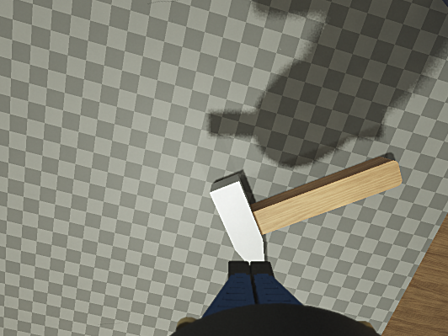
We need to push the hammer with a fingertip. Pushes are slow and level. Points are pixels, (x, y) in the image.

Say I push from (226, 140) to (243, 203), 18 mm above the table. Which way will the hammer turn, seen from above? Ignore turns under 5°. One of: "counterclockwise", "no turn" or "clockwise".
no turn
